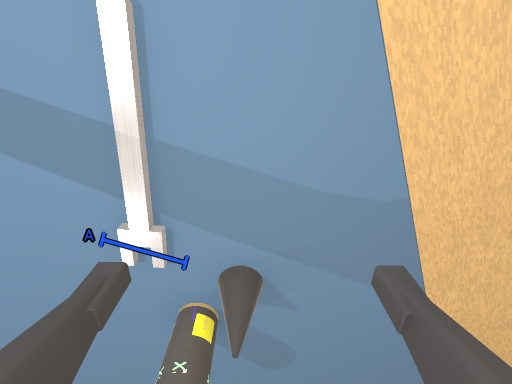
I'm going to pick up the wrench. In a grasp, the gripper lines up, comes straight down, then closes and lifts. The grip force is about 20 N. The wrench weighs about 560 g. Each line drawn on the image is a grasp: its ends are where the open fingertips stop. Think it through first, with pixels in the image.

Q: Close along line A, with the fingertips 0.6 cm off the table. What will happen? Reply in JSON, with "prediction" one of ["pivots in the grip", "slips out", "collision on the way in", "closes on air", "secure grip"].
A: Open fingertips: [102, 239] and [185, 262]
Way in: clear.
The fingers overlap it by 0.7 cm from their tips.
Width at the pads: 4.8 cm
Once gripped, the pads press on it about 15° from head-on.
Weight: about 560 g
Center of mass: [134, 169], 9.6 cm horizontally from the middle of where it's gripped
That's more twist than the pads can resist.
Answer: {"prediction": "pivots in the grip"}
